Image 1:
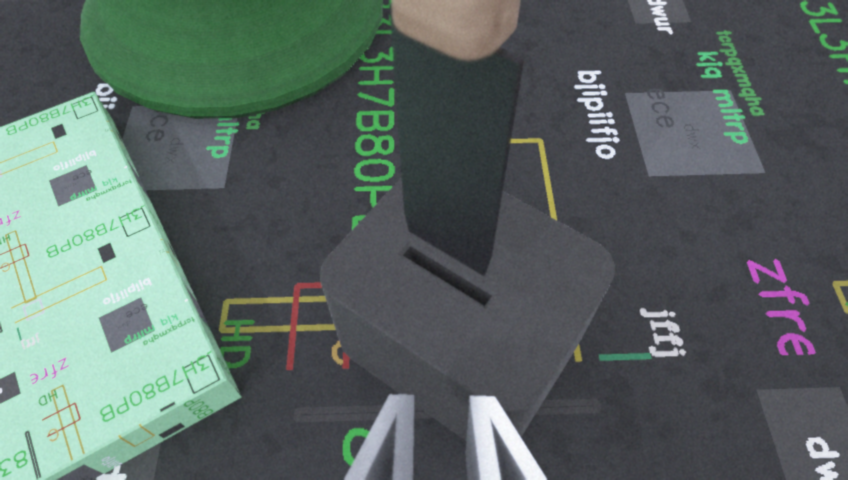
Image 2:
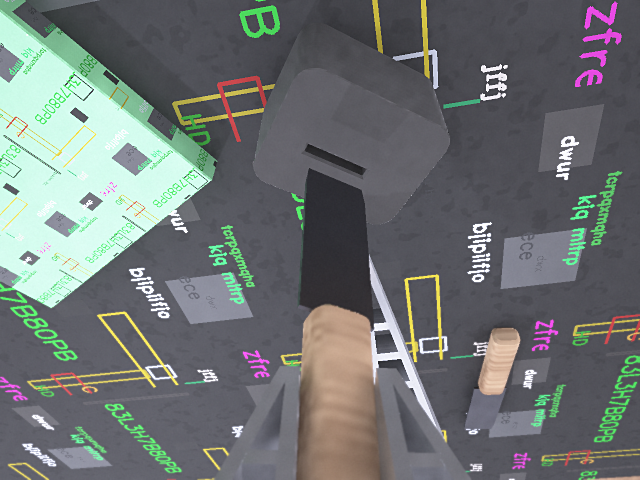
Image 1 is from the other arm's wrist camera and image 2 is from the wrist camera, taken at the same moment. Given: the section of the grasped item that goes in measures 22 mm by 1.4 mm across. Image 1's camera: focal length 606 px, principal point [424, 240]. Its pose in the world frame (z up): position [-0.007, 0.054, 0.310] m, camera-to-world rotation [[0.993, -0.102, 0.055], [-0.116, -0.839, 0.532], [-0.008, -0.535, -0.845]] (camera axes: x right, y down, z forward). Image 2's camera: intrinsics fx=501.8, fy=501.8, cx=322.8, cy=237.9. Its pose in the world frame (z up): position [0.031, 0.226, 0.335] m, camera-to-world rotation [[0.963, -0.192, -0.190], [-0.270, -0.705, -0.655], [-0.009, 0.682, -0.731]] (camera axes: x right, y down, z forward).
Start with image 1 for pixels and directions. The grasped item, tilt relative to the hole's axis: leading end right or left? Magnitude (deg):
0°

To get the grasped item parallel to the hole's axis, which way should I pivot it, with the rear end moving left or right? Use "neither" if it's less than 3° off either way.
neither

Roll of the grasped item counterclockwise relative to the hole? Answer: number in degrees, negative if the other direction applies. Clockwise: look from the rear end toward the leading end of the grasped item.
0

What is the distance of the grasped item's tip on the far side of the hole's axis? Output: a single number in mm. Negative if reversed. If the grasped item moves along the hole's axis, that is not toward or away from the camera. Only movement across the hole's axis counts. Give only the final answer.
-0.5

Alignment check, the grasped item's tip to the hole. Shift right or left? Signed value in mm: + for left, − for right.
-0.3

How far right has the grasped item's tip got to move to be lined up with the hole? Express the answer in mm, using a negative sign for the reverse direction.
0.3

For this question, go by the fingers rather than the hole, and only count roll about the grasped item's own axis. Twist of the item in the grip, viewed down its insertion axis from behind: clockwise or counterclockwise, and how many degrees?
Clockwise 25°

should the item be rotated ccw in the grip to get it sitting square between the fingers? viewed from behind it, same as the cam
yes
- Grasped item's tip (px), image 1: [446, 252]
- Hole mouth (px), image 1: [446, 273]
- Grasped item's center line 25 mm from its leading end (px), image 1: [448, 184]
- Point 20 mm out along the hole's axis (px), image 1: [448, 227]
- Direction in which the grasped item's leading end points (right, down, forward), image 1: [0.01, 0.53, 0.85]
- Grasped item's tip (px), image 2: [335, 179]
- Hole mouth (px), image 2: [336, 161]
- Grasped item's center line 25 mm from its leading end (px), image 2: [335, 227]
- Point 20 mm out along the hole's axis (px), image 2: [336, 195]
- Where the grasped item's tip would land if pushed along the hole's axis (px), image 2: [335, 162]
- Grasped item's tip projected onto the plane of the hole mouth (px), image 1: [445, 275]
